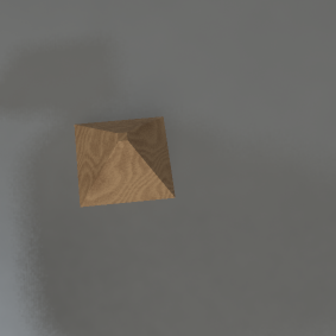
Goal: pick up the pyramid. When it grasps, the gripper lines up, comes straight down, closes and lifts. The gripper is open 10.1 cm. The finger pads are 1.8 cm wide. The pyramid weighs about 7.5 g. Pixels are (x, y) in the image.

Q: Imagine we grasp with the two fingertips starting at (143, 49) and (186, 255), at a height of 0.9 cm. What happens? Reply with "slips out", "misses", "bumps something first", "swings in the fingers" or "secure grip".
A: slips out
